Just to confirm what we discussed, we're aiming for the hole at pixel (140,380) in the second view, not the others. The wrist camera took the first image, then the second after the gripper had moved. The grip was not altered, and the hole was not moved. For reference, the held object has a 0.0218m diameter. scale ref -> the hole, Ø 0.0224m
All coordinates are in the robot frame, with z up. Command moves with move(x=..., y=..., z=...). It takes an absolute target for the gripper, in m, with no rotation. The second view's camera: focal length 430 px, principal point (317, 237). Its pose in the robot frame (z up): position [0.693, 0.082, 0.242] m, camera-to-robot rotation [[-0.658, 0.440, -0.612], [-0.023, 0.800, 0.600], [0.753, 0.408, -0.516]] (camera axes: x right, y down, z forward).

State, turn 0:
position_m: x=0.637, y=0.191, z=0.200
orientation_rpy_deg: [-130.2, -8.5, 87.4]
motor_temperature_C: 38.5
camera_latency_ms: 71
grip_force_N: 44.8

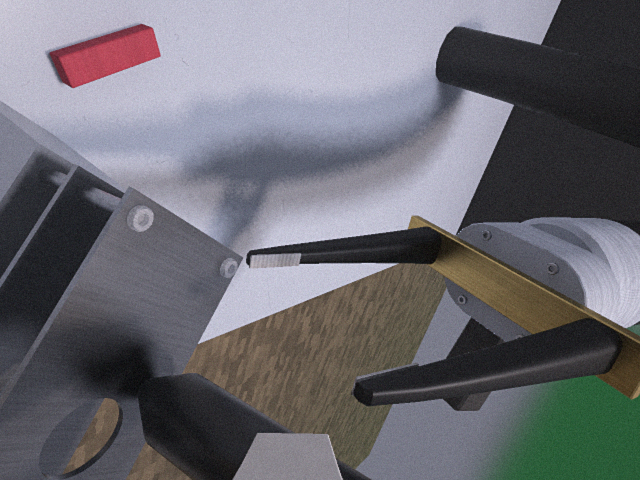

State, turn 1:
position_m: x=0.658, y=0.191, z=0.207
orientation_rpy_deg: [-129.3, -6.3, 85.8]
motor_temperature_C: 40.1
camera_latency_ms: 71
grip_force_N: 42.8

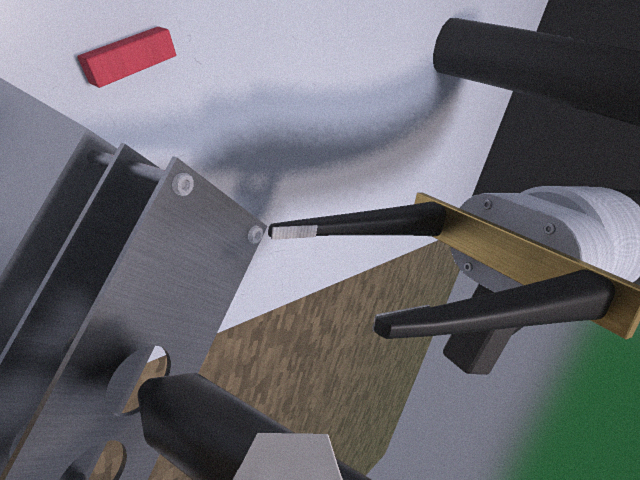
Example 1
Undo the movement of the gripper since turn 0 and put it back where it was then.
move(x=0.637, y=0.191, z=0.200)
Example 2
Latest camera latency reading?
71 ms
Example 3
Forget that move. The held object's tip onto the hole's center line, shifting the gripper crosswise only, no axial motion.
move(x=0.657, y=0.191, z=0.207)
